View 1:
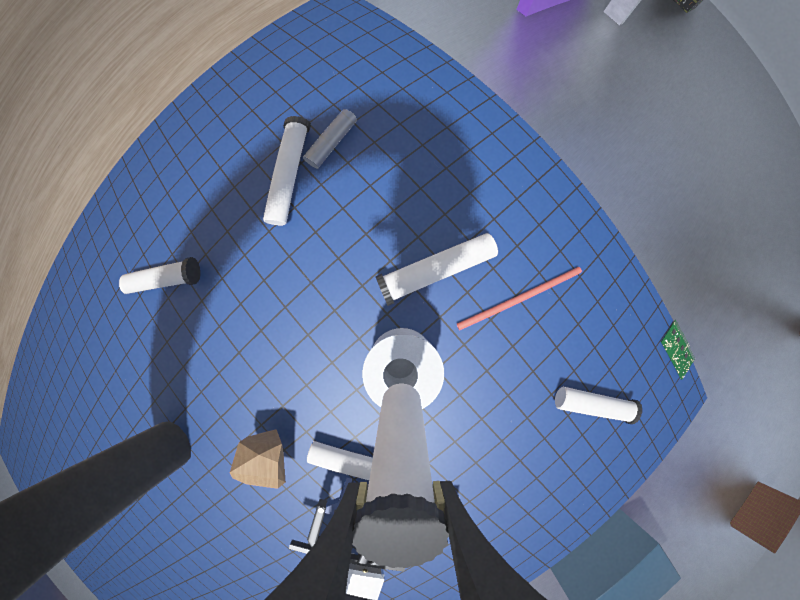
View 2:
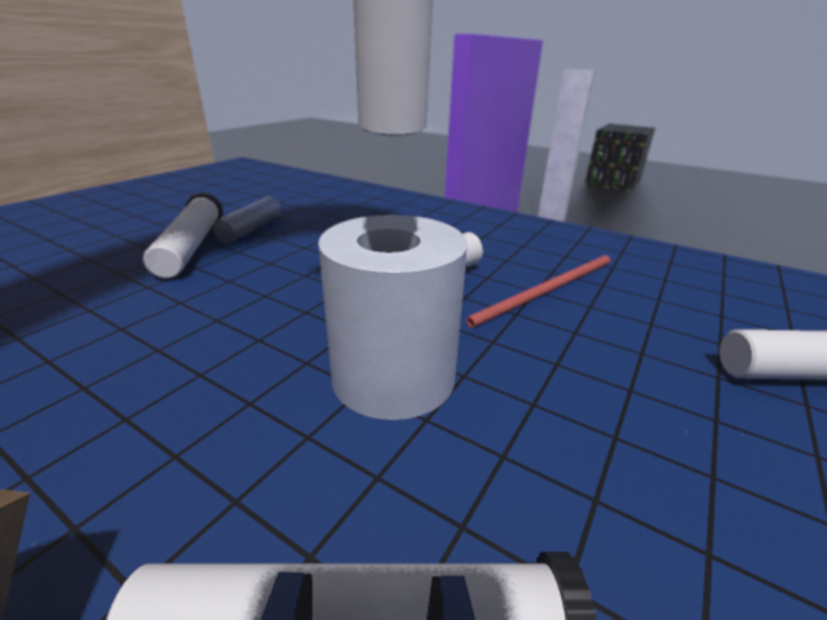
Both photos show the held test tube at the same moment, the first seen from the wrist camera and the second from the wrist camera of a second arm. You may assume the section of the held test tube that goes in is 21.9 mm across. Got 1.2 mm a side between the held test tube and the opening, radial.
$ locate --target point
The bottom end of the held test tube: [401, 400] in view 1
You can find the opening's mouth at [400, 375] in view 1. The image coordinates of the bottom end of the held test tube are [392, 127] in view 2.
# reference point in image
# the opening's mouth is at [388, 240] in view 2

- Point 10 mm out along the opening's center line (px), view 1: [400, 378]
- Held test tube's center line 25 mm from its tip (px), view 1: [401, 420]
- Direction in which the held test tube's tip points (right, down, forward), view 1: [0.01, -0.09, 1.00]
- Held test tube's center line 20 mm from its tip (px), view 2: [392, 55]
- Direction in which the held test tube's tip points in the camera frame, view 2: [-0.04, 0.79, 0.61]
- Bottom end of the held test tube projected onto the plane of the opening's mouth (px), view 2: [392, 246]
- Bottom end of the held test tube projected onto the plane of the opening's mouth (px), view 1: [400, 384]

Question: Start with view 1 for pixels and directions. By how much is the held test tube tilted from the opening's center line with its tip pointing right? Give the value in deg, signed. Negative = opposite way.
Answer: 1

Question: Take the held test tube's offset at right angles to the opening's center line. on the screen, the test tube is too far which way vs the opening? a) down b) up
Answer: a

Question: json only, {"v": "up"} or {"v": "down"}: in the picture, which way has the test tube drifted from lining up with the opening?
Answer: {"v": "down"}

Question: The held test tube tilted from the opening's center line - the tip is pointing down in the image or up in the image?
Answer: Up

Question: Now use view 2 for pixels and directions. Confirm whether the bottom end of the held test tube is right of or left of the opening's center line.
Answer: Right

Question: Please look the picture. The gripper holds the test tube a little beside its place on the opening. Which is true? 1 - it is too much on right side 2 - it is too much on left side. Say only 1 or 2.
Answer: 1
